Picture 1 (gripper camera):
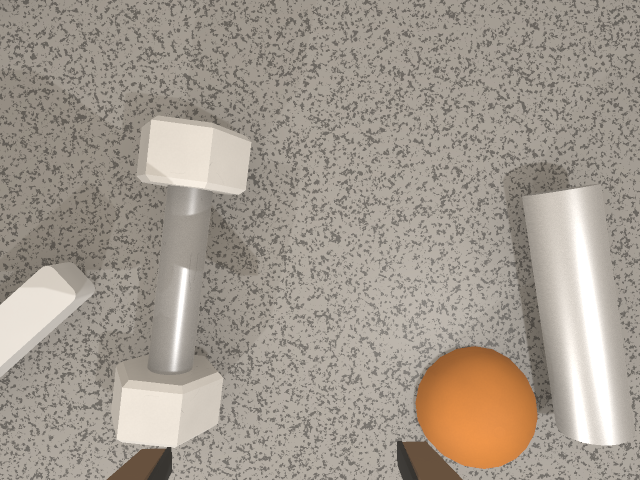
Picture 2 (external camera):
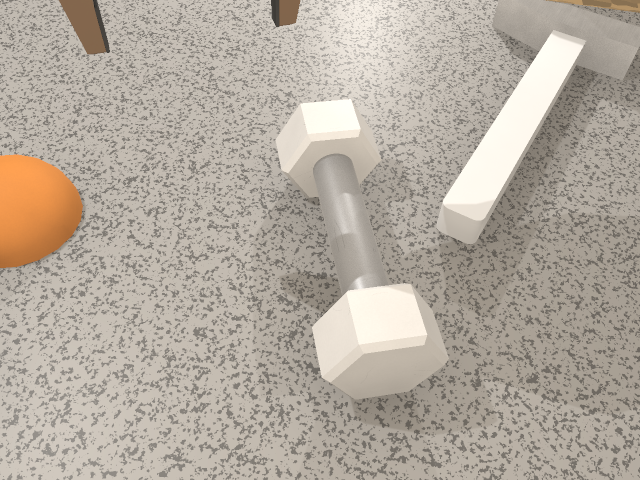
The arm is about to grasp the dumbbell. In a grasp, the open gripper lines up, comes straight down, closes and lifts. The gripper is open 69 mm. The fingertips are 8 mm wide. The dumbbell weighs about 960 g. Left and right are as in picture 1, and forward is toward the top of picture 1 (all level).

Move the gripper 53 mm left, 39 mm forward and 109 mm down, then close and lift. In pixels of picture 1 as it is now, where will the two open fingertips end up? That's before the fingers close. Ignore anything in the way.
[138, 281] and [262, 279]

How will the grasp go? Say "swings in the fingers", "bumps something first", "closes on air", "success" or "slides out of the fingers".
success
